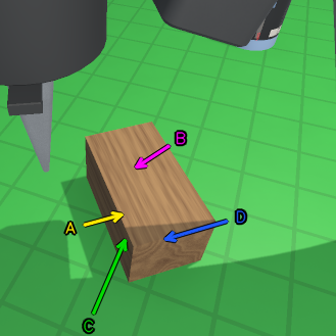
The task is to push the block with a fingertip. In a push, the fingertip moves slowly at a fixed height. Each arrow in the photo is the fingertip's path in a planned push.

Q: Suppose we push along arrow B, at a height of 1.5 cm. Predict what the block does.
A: It slides, and turns counterclockwise by about 20° (seen from above).

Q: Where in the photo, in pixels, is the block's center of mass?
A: (141, 196)

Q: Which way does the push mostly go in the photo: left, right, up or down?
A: left

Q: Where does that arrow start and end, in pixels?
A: From (168, 146) to (136, 166)
